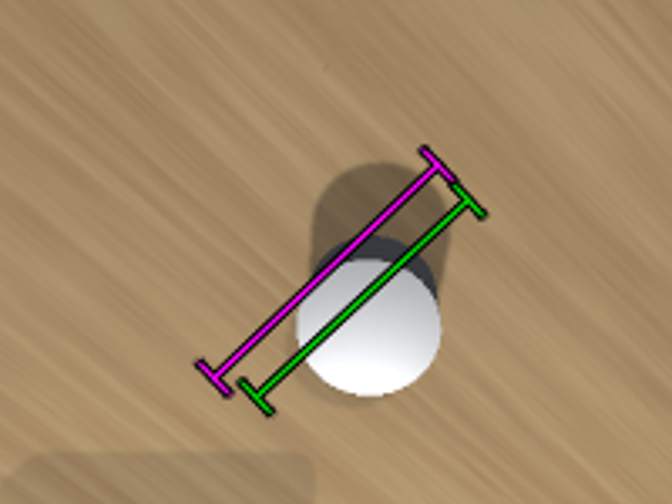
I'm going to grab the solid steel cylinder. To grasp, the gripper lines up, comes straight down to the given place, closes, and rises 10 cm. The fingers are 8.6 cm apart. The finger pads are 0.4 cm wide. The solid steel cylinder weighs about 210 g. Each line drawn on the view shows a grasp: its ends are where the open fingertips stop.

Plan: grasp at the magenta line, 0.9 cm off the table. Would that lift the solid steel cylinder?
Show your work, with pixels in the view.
Open fingertips: [213, 378] and [437, 165]
Way in: clear.
The fingers overlap it by 1.6 cm from their tips.
They only catch its edge, so the first finger pushes it aside.
Answer: No.
